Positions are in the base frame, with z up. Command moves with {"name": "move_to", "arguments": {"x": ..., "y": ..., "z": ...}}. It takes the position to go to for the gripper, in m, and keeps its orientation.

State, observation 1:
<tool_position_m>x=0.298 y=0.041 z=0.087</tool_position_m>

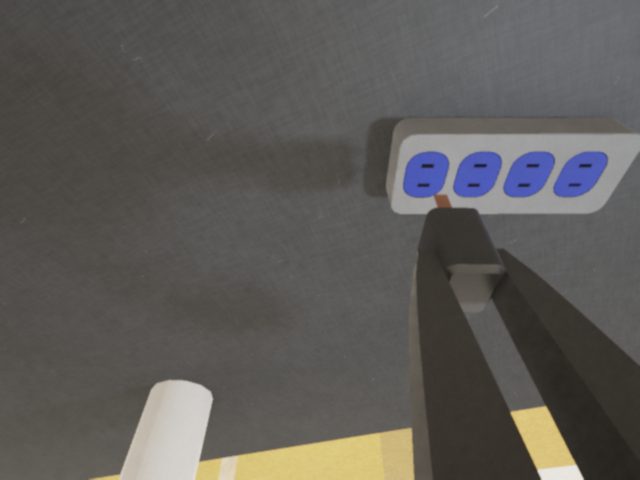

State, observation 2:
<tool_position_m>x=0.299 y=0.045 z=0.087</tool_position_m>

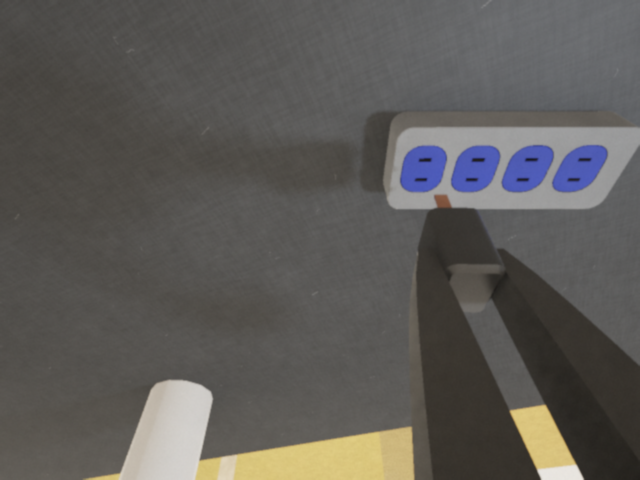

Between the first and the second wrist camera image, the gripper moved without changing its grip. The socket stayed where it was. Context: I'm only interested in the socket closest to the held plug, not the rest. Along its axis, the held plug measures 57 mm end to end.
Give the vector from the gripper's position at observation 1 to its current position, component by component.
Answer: x=0.001 y=0.004 z=0.000
